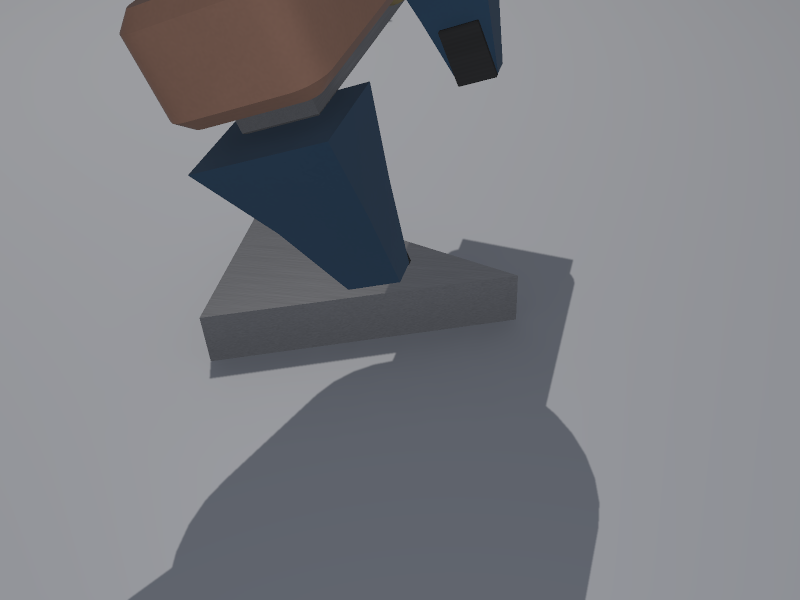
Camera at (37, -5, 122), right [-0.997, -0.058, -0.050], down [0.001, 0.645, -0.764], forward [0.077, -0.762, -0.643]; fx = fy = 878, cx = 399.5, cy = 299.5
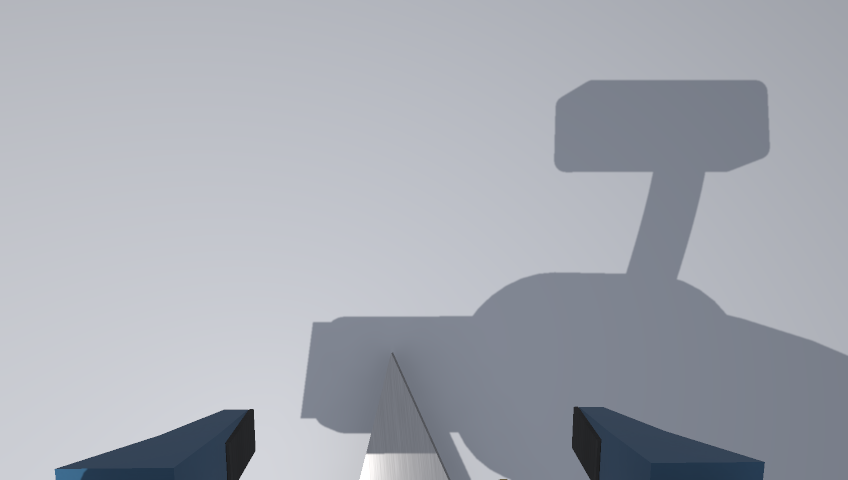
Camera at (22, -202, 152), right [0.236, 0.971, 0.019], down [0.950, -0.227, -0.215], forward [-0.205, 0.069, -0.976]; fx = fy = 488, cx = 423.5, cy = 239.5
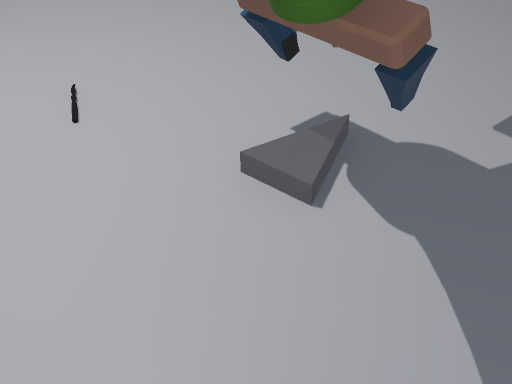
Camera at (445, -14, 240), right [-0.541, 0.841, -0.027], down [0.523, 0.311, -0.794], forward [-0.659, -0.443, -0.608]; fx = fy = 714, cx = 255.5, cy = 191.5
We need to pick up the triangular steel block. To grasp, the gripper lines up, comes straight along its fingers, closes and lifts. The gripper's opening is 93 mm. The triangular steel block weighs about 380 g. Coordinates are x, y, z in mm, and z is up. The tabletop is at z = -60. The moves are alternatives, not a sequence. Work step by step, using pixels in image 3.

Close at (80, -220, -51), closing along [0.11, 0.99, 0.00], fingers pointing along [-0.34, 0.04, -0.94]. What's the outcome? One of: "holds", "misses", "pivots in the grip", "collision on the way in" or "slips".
Open fingertips: (250, 136) and (356, 180)
Their height above the table: 9 mm
Way in: clear.
The fingers overlap it by 11 mm from their tips.
Width at the pads: 47 mm
Once gripped, the pads press on it about 20° from head-on.
Weight: about 380 g
Center of mass: (301, 158)
The pads can hold that.
Answer: holds

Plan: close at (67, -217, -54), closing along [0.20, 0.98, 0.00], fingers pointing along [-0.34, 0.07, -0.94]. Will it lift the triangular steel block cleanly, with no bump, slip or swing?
Open fingertips: (267, 130) and (365, 179)
Their height above the table: 6 mm
Way in: clear.
The fingers overlap it by 14 mm from their tips.
Width at the pads: 39 mm
Once gripped, the pads press on it about 20° from head-on.
Weight: about 380 g
Center of mass: (301, 158)
The pads can hold that.
Answer: Yes
